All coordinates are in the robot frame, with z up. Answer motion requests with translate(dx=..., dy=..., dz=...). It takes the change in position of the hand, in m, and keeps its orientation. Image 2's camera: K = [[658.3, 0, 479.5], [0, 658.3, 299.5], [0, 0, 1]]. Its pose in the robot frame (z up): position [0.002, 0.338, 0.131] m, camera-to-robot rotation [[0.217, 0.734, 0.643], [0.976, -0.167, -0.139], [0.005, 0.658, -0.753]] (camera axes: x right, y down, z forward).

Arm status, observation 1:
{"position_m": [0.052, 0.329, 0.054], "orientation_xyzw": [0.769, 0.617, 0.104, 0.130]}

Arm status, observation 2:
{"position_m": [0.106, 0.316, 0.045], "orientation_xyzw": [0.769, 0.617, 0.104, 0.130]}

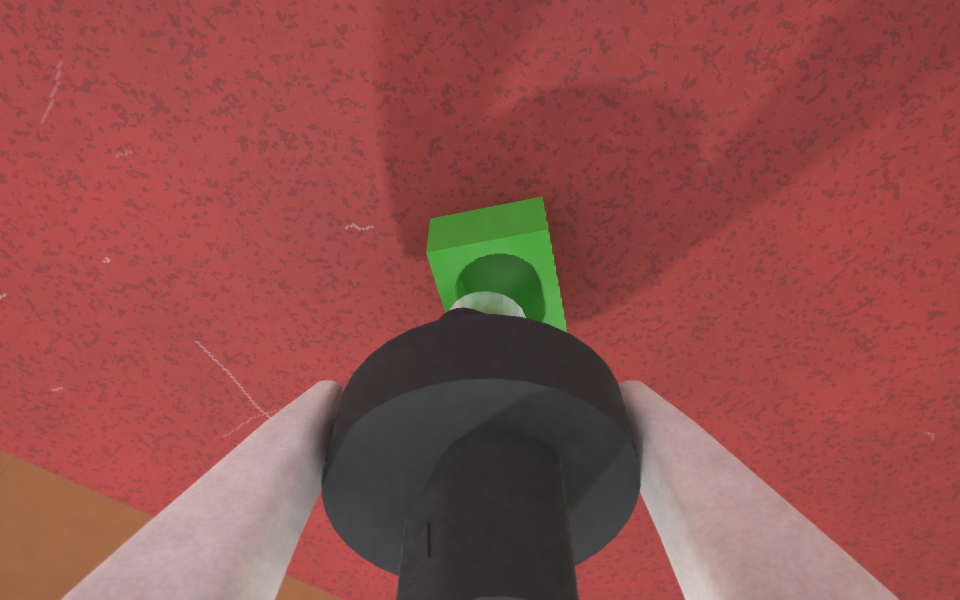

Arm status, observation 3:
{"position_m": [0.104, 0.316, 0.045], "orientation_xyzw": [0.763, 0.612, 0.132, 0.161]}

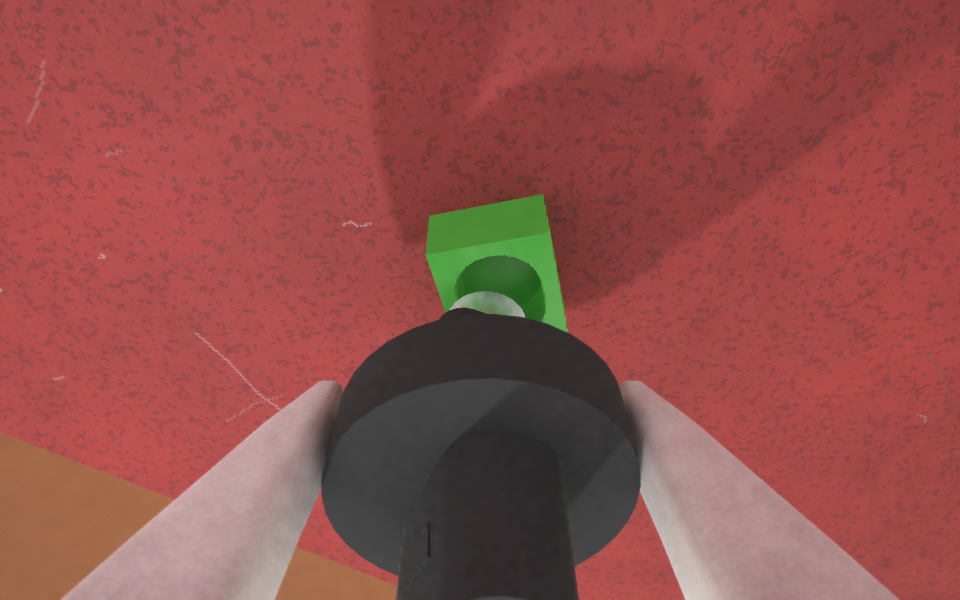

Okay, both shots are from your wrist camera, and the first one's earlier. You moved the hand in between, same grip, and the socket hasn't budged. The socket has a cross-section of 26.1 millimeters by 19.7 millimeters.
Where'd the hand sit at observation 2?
[0.106, 0.316, 0.045]
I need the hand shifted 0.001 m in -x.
translate(dx=-0.001, dy=0.000, dz=0.000)
